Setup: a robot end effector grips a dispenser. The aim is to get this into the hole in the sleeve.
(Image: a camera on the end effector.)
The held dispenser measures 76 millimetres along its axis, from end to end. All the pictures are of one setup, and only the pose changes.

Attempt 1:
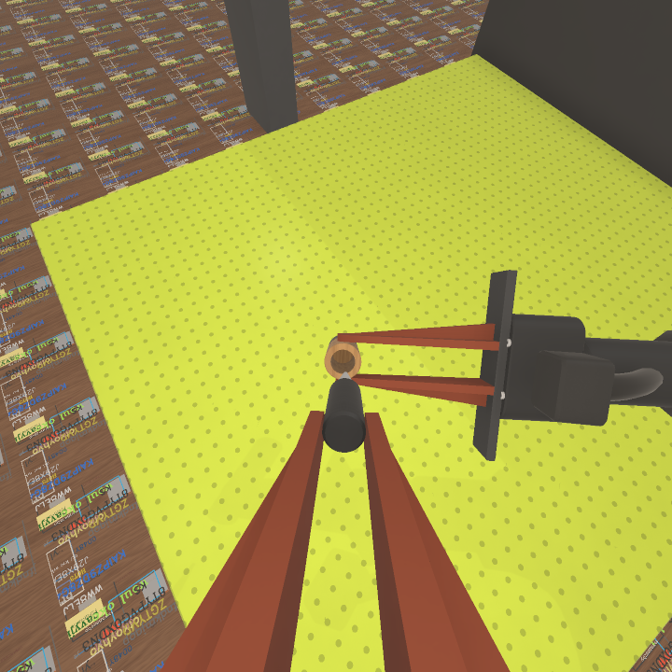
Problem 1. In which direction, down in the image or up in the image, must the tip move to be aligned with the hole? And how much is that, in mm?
up, 1.5 mm
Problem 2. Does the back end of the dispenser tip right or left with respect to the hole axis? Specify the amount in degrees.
left, 1°
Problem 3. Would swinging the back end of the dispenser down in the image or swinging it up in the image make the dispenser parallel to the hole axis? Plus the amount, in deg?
up, 1°
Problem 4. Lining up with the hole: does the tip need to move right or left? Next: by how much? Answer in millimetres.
left, 1.5 mm
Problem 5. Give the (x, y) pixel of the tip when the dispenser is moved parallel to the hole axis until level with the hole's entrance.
[345, 364]
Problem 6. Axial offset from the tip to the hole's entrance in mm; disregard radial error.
Can't tell exactly when looking along the axis: about 24 to 45 mm. A side view would help.

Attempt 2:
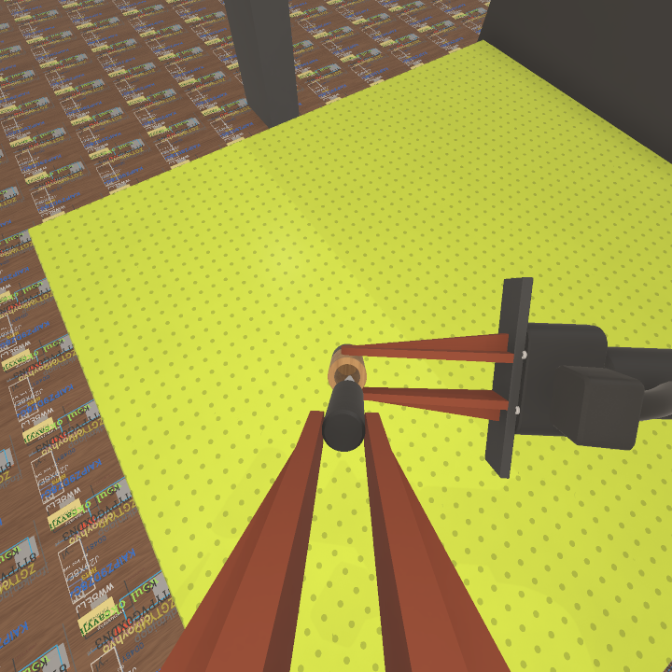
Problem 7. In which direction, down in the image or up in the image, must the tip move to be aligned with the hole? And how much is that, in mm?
down, 3.6 mm
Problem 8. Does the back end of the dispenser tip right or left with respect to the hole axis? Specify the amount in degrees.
left, 2°
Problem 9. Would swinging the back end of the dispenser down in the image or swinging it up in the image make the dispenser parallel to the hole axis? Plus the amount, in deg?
down, 2°
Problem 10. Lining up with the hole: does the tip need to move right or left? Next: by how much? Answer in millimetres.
left, 1.4 mm
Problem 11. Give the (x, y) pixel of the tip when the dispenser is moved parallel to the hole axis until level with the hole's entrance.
[349, 370]
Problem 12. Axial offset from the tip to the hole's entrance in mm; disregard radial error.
Can't tell exactly when looking along the axis: about 12 to 33 mm. A side view would help.

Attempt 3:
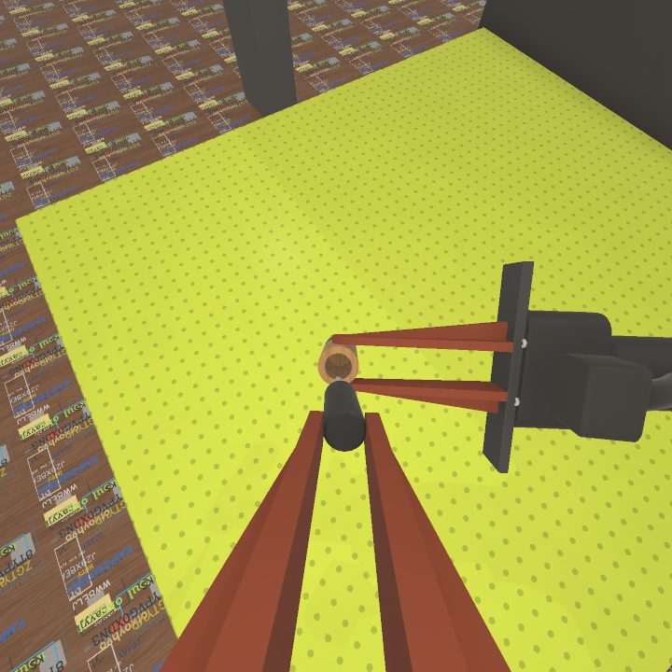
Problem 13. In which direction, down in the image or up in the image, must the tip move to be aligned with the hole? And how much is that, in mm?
up, 4.9 mm
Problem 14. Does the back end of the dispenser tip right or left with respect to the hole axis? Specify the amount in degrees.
right, 4°
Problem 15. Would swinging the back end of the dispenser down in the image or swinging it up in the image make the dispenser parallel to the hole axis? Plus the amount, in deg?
down, 3°
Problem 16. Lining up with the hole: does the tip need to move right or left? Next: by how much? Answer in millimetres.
right, 0.1 mm
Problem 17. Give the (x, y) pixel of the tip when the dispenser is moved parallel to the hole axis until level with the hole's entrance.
[338, 375]
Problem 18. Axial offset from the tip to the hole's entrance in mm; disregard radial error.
Can't tell exactly when looking along the axis: about 4 to 24 mm. A side view would help.

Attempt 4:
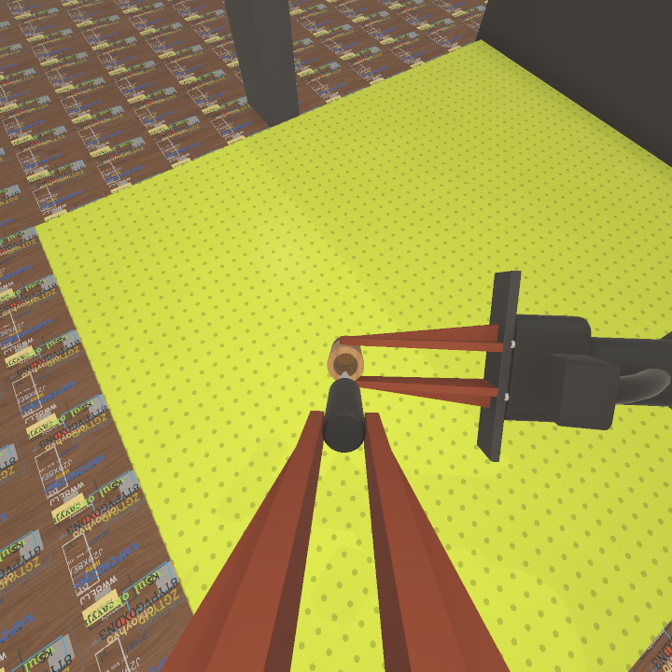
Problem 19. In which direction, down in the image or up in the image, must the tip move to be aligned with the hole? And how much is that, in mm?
down, 1.6 mm
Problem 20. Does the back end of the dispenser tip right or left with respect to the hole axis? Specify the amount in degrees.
0°
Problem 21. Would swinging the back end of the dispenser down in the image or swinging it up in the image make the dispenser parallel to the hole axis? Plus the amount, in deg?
0°
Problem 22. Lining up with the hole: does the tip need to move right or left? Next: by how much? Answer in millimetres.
right, 0.1 mm
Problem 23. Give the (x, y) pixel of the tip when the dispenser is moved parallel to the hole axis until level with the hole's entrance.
[345, 362]
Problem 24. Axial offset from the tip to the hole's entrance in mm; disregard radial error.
Can't tell exactly when looking along the axis: about 24 to 45 mm. A side view would help.

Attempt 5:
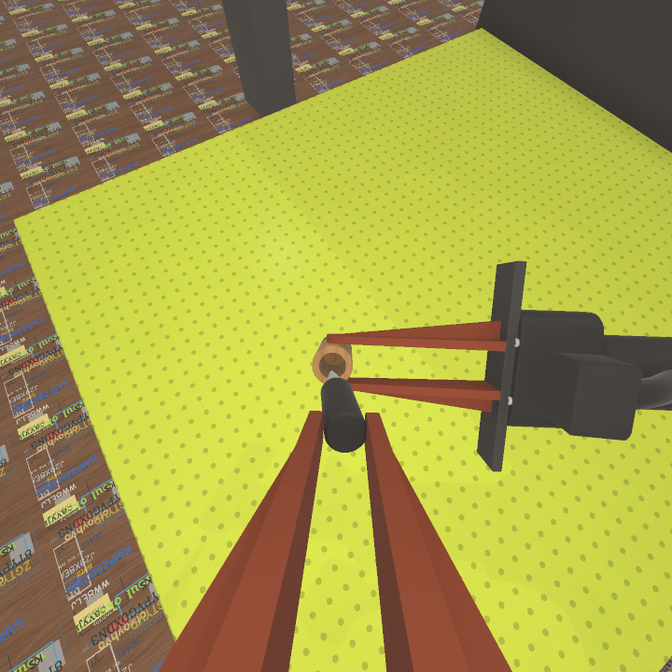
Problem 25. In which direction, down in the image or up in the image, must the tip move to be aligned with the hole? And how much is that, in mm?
up, 1.8 mm
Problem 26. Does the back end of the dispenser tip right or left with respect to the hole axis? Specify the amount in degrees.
right, 6°
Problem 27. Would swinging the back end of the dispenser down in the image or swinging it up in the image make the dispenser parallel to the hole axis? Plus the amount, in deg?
0°
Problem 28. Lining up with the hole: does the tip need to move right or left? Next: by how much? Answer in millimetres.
left, 0.1 mm
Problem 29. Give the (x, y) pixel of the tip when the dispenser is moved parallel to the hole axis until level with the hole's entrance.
[332, 368]
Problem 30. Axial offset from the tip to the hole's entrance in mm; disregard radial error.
Can't tell exactly when looking along the axis: about 6 to 25 mm. A side view would help.

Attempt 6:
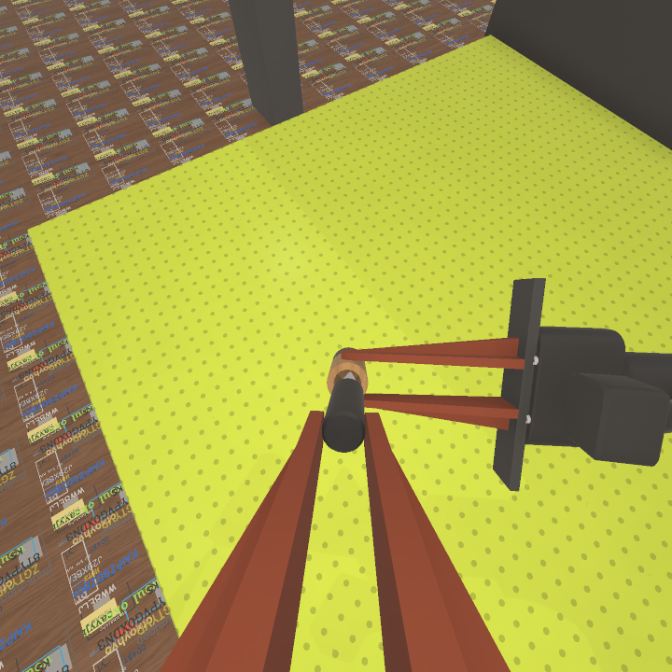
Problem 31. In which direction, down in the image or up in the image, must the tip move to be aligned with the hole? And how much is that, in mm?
down, 6.6 mm
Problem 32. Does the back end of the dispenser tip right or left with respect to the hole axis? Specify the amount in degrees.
left, 1°
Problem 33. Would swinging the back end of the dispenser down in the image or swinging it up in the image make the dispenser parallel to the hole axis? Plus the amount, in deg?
0°
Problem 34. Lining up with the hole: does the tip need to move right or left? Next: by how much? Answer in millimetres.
left, 1.5 mm
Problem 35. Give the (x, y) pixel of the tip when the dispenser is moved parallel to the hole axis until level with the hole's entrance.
[350, 371]
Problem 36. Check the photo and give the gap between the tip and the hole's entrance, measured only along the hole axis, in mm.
5.2 mm

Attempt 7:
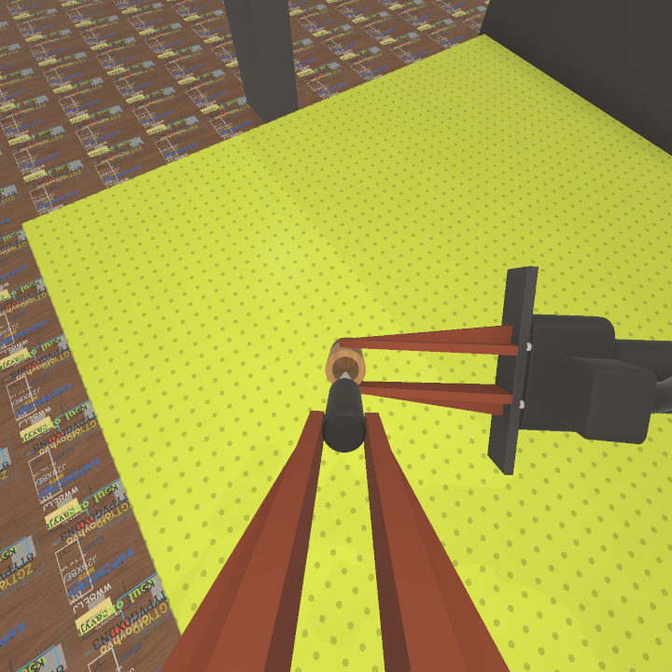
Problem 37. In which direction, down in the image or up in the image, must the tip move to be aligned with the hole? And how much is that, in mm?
0.0 mm
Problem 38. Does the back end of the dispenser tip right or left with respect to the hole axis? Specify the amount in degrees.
0°
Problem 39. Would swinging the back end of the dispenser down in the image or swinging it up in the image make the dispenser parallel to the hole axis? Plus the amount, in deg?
0°
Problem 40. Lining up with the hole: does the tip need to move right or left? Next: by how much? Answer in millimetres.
0.0 mm
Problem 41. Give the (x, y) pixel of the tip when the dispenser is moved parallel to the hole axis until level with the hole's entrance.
[345, 369]
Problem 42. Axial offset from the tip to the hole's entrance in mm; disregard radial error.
Can't tell exactly when looking along the axis: about 7 to 26 mm. A side view would help.

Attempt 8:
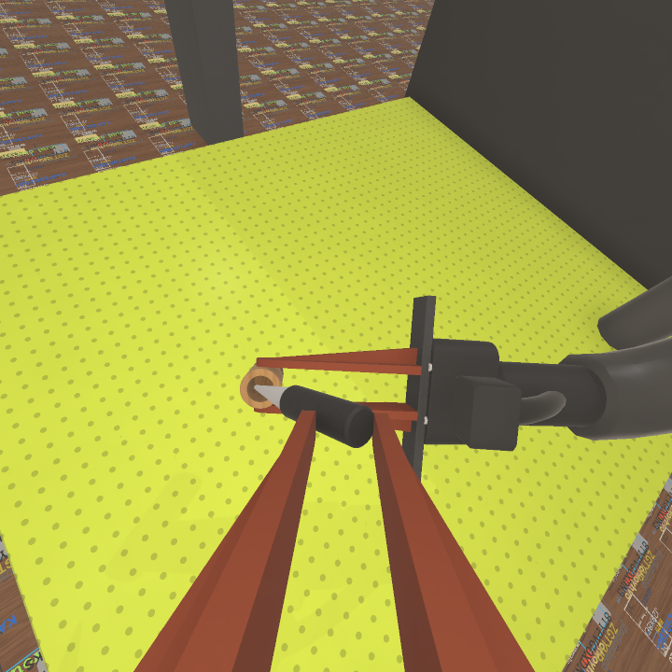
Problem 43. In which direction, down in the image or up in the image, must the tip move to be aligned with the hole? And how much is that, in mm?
down, 6.3 mm
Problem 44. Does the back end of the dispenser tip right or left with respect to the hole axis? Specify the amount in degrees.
right, 33°
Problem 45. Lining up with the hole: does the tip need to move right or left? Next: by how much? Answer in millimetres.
left, 0.3 mm
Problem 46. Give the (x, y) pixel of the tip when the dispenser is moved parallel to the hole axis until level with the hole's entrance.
[260, 378]
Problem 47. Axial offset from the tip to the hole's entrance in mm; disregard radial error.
Can't tell exactly when looking along the axis: about 22 to 42 mm. A side view would help.
